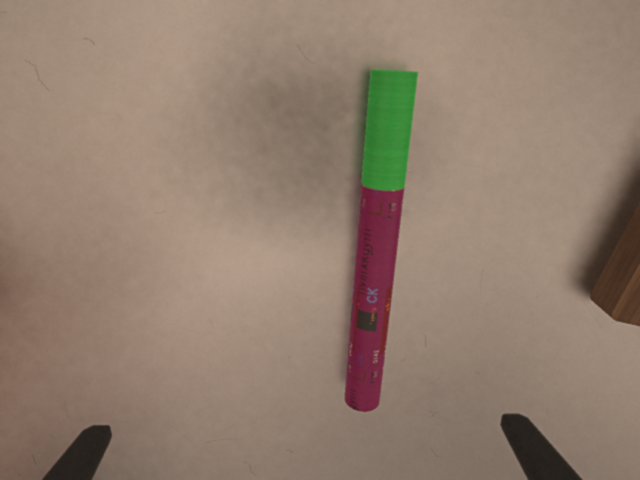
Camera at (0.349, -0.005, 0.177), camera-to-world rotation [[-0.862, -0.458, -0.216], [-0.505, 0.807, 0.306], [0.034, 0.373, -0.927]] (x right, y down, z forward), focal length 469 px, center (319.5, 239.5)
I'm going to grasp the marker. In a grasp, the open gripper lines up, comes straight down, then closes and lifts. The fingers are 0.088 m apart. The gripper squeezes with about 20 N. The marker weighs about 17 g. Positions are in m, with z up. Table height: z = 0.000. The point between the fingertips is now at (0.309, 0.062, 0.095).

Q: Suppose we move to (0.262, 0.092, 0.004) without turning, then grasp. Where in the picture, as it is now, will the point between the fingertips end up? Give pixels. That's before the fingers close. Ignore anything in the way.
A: (363, 359)

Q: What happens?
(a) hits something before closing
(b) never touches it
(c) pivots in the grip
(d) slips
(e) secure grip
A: e

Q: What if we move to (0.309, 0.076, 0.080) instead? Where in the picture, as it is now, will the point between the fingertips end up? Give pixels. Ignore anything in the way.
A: (281, 419)
